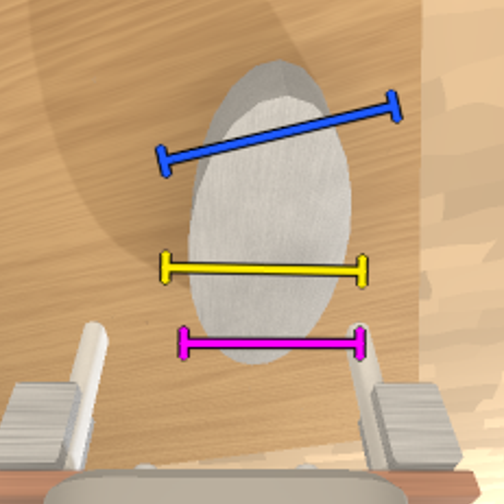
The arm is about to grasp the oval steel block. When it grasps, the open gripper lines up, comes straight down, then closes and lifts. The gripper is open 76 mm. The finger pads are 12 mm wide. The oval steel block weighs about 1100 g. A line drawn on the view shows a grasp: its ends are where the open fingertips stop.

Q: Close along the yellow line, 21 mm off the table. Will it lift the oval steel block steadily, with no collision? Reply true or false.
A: true
